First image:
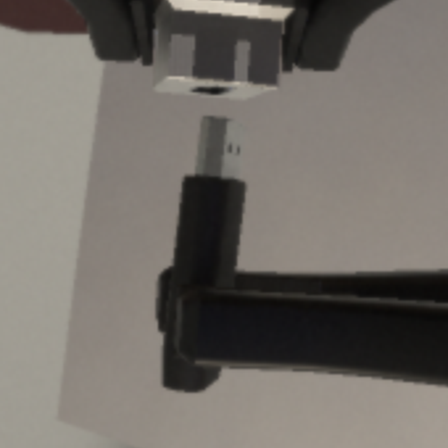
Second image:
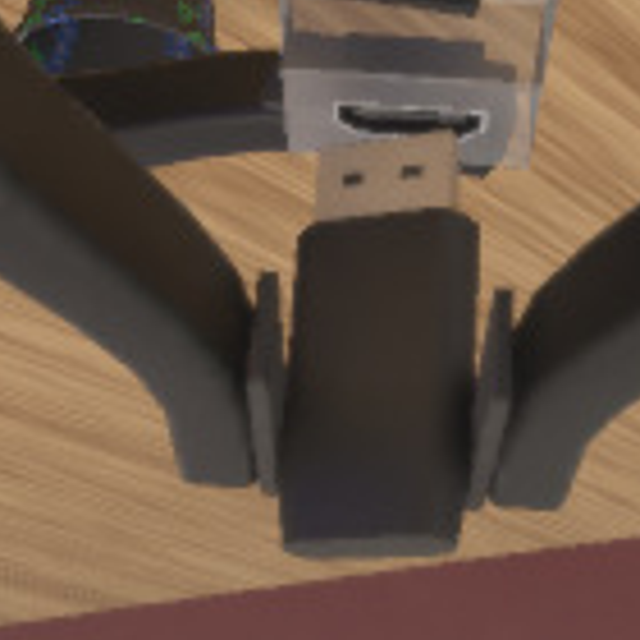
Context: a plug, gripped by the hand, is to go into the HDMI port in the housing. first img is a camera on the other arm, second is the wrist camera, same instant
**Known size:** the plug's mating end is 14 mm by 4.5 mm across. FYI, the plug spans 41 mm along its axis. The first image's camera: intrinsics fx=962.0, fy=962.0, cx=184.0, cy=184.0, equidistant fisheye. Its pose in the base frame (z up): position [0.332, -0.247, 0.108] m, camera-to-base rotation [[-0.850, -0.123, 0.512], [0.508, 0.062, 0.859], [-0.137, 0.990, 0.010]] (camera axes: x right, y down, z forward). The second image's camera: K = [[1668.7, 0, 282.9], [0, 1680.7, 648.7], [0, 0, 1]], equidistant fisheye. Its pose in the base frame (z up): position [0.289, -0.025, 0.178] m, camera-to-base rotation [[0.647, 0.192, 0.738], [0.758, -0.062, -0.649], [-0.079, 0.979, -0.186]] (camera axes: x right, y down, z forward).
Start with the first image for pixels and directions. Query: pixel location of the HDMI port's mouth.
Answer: (210, 90)

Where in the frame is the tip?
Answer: (223, 120)

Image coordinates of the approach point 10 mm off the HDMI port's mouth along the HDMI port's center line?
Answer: (205, 154)

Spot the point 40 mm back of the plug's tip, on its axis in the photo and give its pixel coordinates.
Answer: (192, 374)

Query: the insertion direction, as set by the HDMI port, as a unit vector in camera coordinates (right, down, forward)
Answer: [0.08, -1.00, -0.01]

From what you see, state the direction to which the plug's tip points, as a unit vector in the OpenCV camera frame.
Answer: [0.12, -0.99, -0.02]

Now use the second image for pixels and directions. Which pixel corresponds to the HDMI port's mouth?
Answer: (410, 122)

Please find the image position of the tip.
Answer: (392, 148)

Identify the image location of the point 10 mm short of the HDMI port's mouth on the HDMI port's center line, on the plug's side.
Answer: (404, 207)

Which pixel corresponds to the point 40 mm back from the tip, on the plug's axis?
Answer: (369, 538)

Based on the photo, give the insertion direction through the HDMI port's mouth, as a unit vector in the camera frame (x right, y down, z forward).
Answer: [0.08, -0.97, 0.24]

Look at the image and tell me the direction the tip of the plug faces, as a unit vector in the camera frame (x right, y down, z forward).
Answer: [0.07, -0.98, 0.20]

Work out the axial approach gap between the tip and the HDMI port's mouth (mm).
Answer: 5 mm

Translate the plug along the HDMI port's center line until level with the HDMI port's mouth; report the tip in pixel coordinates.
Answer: (395, 109)

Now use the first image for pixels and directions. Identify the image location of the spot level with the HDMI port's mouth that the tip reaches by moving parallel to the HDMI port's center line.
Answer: (225, 90)

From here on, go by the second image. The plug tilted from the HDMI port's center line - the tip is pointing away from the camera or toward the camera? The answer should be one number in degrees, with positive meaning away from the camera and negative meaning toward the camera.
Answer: -2.2

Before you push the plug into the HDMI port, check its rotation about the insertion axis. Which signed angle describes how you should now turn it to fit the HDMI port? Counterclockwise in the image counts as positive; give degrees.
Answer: -21.7°

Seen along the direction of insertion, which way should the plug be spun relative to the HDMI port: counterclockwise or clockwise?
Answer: It should be spun clockwise.

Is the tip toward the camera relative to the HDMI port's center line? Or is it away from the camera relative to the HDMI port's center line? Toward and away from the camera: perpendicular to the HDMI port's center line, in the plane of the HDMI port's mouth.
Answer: Toward

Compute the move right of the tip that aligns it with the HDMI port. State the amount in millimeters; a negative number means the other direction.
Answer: 2

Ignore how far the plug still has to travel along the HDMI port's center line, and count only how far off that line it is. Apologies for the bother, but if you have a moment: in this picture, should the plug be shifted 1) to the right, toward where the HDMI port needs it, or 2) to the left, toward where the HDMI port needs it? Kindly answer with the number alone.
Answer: 1

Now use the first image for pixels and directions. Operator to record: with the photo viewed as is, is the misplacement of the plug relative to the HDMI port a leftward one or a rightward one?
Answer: Rightward

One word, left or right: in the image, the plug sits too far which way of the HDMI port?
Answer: right
